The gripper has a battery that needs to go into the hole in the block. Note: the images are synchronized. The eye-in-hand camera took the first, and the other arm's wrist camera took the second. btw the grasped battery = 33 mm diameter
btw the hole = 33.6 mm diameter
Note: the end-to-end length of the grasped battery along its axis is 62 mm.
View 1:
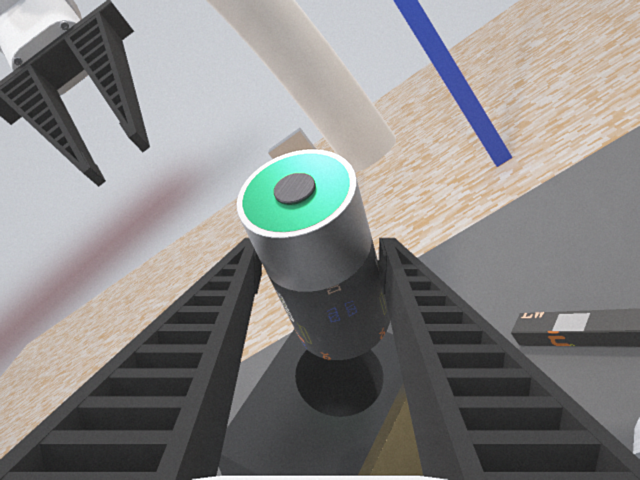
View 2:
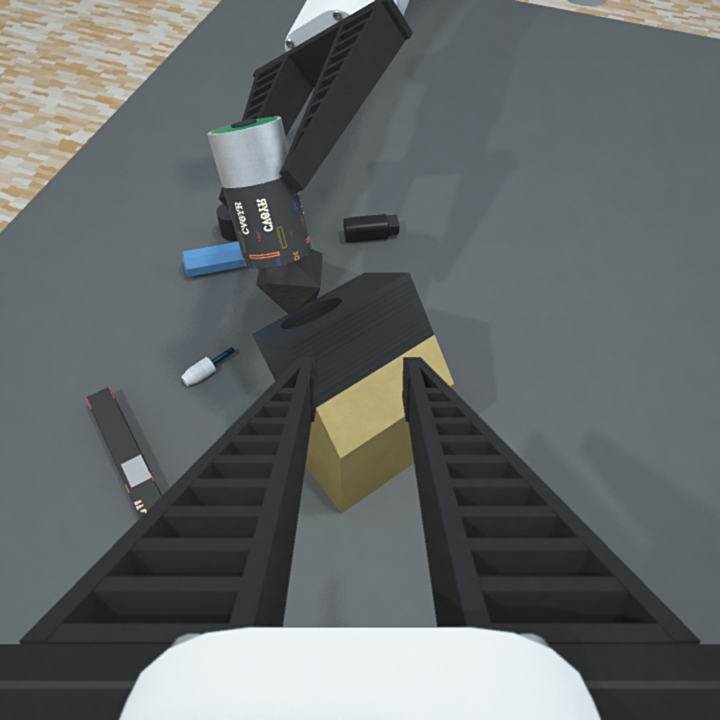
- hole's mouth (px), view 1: [339, 375]
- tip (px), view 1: [343, 317]
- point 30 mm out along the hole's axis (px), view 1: [341, 330]
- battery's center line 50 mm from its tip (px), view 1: [305, 218]
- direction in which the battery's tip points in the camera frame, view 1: [0.24, 0.65, 0.72]
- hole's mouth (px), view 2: [311, 313]
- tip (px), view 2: [278, 256]
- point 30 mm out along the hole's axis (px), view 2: [285, 258]
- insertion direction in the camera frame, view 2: [0.39, 0.87, 0.32]
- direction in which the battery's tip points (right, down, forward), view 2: [0.19, 0.87, 0.45]
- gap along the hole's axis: 32.5 mm
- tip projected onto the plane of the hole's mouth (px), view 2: [306, 316]
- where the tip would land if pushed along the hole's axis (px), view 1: [340, 366]
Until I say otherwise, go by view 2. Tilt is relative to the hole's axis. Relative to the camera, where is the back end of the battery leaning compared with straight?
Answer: Toward the camera
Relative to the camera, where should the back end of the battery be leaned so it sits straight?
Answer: Away from the camera
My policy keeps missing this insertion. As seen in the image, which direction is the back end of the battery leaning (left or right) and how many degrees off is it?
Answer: Right, 10 degrees
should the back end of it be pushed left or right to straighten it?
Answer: left
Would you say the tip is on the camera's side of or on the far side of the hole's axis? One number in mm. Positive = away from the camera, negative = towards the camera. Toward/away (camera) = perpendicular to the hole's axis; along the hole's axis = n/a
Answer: -2.3
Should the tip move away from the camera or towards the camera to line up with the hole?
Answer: away
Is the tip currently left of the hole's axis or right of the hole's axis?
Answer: left
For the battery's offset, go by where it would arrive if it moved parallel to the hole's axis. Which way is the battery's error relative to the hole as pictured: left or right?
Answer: Left
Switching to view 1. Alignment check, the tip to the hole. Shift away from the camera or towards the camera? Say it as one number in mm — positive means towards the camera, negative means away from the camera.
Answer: 3.6
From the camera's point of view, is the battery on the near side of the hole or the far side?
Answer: The far side.
